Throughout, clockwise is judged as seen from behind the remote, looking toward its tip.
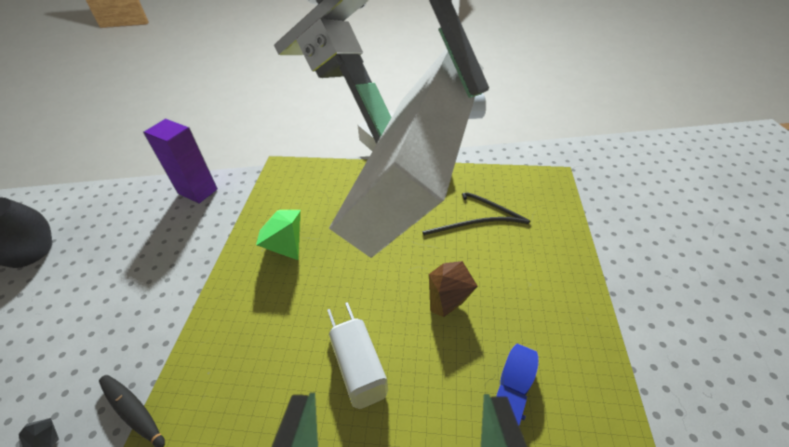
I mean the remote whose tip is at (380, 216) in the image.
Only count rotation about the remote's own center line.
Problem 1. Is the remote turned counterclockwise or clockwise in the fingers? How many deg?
17° clockwise
